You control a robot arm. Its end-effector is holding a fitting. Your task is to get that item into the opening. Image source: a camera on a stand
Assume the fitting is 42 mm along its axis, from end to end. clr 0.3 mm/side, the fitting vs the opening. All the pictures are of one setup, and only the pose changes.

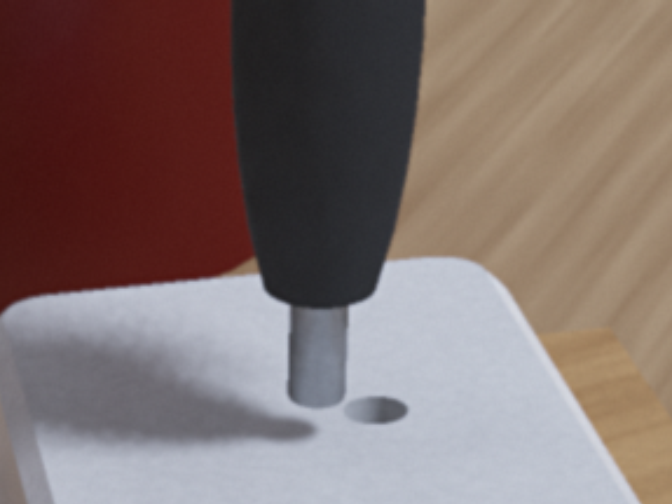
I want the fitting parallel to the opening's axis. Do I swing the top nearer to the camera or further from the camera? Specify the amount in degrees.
0.6° further
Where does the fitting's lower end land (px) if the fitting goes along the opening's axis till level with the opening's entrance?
(316, 433)

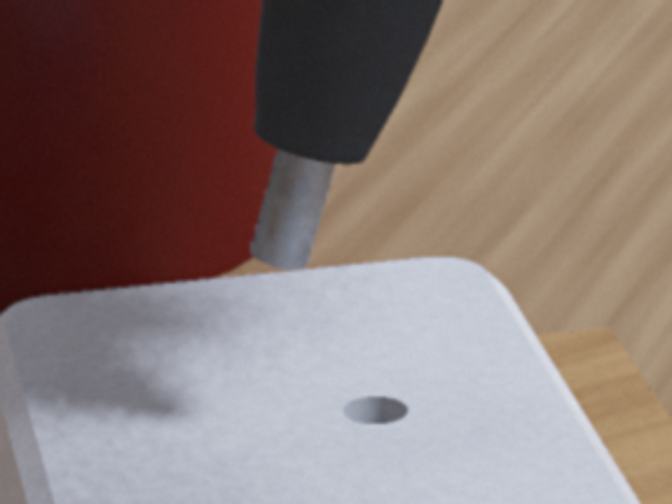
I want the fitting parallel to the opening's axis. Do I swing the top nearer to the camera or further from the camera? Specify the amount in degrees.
5.1° nearer
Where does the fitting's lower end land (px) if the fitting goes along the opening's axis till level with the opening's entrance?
(280, 423)

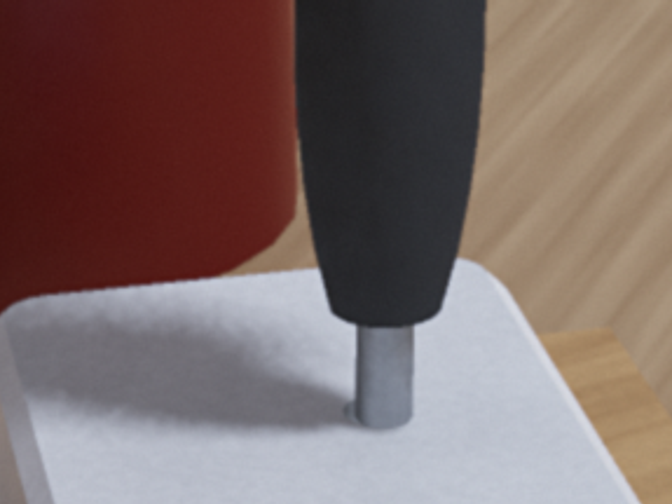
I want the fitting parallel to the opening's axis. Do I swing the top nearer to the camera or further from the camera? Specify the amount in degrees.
1.1° nearer
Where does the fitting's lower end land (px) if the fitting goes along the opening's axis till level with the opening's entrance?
(383, 419)

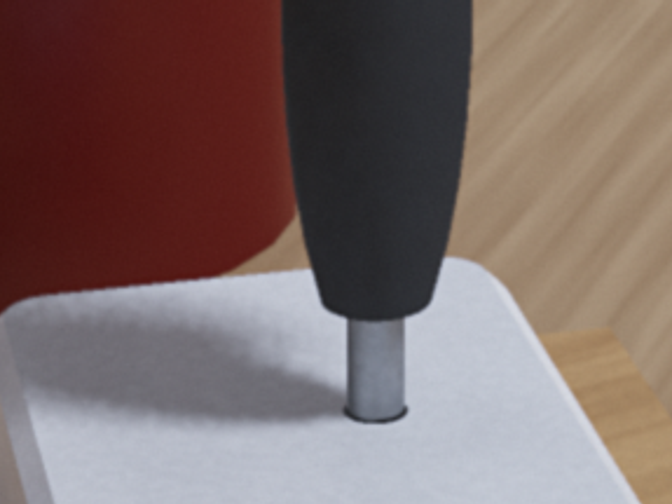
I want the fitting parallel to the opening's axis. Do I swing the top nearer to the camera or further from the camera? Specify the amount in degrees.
0.0°
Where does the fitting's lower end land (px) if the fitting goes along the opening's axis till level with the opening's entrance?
(375, 410)

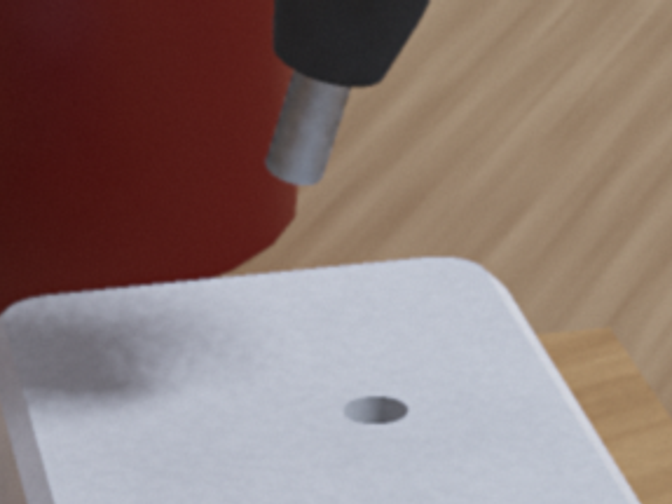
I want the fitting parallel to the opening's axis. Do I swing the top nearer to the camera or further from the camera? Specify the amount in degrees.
3.9° further
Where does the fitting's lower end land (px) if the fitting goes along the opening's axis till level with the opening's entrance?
(296, 410)

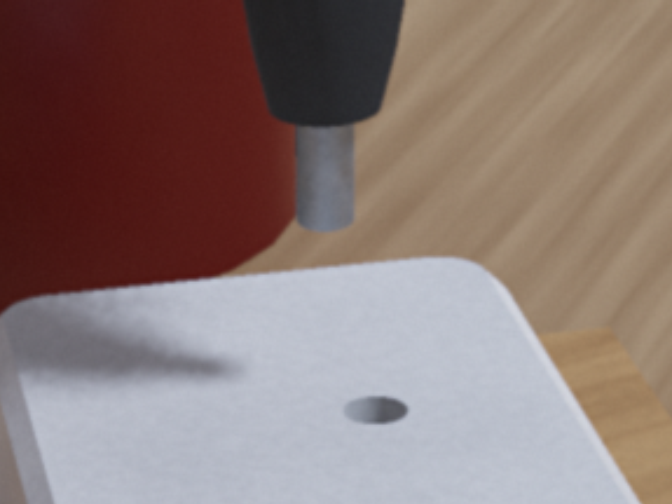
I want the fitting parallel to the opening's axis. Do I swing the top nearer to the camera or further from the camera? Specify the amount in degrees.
0.0°
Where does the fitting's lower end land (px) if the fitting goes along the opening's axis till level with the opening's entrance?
(326, 383)

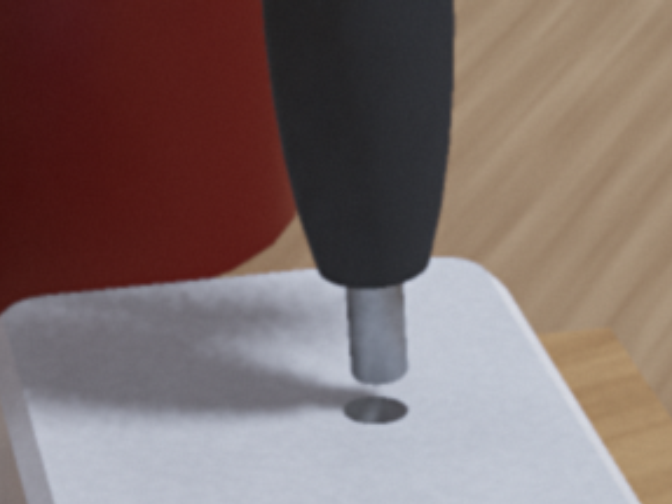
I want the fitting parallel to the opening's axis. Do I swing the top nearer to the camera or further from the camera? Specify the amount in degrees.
2.3° further
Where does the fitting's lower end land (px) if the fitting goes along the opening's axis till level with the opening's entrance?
(379, 402)
